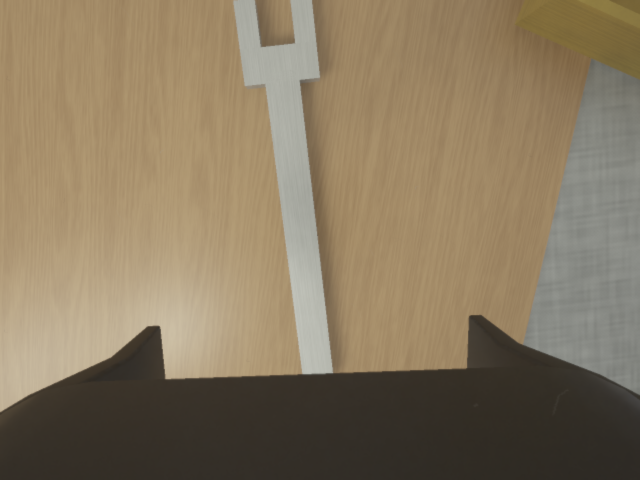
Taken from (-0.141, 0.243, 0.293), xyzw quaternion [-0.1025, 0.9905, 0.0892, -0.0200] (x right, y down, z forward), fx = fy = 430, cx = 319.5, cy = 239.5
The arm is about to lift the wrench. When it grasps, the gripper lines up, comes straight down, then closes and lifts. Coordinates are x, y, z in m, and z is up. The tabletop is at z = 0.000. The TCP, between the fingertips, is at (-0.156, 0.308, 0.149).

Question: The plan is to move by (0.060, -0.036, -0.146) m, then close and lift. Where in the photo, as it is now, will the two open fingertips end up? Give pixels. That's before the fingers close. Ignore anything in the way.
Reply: (155, 192) and (318, 187)

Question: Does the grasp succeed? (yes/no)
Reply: yes

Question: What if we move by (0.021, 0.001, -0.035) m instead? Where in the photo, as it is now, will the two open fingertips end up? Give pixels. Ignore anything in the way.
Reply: (141, 313) and (391, 305)

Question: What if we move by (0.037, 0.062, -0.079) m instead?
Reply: (128, 381) and (323, 374)

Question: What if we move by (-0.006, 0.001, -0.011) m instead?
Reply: (187, 347) and (471, 337)

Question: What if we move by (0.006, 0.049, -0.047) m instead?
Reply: (169, 403) and (395, 395)
